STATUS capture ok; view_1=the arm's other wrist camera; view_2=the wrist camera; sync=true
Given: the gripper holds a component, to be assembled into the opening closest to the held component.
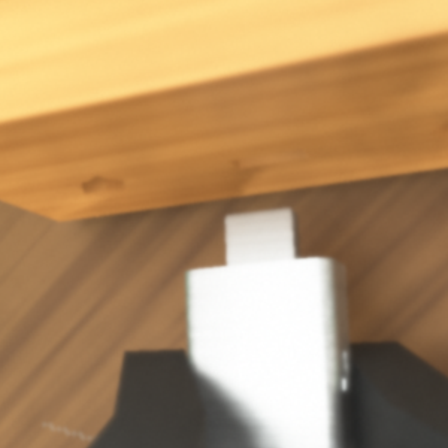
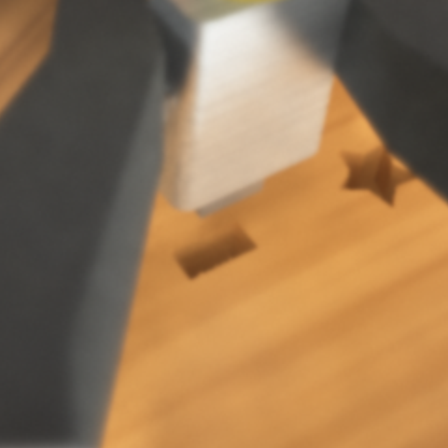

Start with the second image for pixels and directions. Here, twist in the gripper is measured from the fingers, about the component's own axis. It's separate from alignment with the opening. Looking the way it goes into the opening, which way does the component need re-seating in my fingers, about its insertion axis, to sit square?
Clockwise

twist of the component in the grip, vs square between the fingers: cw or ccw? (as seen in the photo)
ccw

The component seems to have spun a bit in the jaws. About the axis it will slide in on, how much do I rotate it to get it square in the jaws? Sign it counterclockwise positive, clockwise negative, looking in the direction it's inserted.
-26°

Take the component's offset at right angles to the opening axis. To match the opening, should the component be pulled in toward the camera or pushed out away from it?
Pulled in
